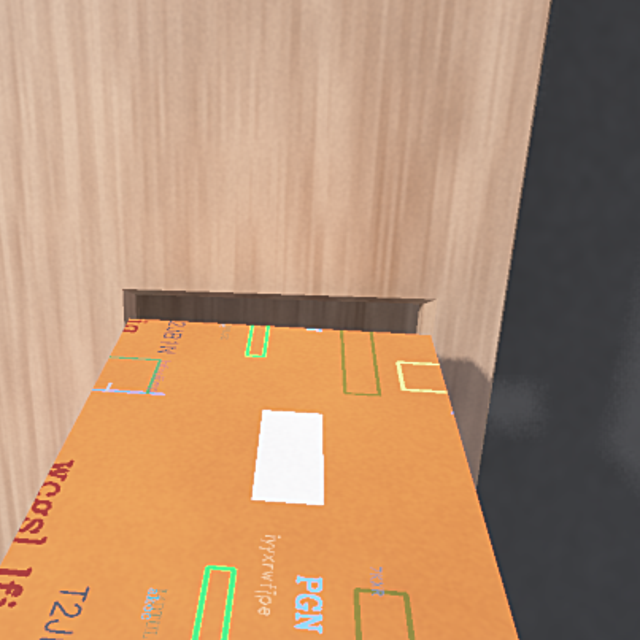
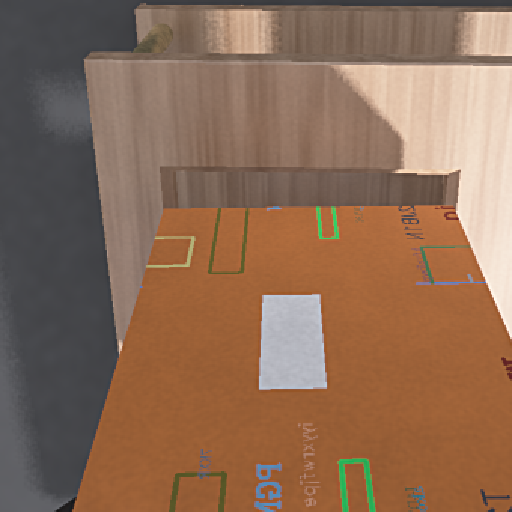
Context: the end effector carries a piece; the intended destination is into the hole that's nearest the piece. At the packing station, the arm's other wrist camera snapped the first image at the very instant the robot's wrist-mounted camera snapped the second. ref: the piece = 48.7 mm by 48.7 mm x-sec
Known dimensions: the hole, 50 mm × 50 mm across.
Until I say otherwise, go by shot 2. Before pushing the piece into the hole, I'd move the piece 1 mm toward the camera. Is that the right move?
Not yet. Swing the piece's rear end 2° left, pivoting on its leading end. Then make that move, and slide it straight in.

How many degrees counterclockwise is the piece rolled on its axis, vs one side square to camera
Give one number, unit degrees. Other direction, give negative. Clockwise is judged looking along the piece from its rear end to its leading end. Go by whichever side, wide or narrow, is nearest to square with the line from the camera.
-3
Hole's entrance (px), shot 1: (273, 426)
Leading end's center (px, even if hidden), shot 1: (273, 451)
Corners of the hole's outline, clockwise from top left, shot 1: (133, 298), (425, 308), (399, 540), (143, 527)
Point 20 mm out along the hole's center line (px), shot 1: (272, 498)
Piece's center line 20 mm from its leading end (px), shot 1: (265, 530)
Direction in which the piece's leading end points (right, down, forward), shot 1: [0.11, -0.36, 0.93]
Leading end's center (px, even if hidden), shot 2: (308, 323)
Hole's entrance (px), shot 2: (308, 294)
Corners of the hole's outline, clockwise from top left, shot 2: (170, 175), (449, 178), (429, 397), (186, 394)
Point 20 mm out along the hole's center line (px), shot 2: (307, 362)
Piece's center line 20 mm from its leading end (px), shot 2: (312, 402)
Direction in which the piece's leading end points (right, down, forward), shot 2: [-0.03, -0.41, 0.91]
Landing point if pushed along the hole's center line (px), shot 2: (308, 296)
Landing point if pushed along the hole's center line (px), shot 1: (273, 424)
